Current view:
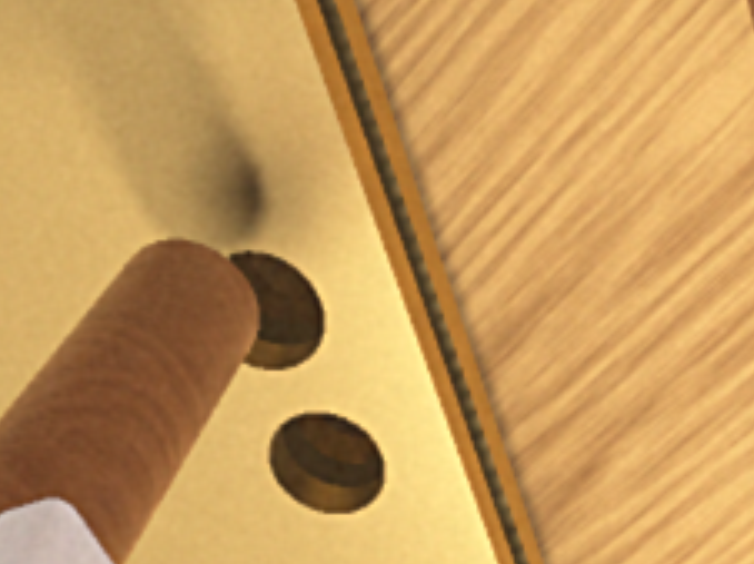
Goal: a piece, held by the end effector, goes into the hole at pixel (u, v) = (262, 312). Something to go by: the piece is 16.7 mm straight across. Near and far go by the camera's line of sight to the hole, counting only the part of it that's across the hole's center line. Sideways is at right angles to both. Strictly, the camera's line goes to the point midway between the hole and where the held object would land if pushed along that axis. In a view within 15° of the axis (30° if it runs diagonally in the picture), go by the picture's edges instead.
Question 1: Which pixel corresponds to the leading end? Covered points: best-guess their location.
(193, 301)
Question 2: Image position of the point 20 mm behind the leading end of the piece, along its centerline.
(140, 378)
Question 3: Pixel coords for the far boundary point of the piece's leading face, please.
(167, 341)
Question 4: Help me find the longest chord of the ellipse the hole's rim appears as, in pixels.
135 px
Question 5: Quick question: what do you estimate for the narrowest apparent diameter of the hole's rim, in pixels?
109 px
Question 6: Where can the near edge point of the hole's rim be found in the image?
(294, 265)
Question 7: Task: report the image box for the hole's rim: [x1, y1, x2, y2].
[198, 251, 325, 370]
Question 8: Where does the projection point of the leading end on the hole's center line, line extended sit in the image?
(228, 366)
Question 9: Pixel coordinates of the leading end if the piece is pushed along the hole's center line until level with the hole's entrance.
(230, 249)
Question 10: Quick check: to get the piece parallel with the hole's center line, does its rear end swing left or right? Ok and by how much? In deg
Left, 0.5°
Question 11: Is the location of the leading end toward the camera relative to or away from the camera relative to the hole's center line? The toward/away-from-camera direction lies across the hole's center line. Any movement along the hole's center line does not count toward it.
Toward
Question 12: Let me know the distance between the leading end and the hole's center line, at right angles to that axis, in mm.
9.0 mm
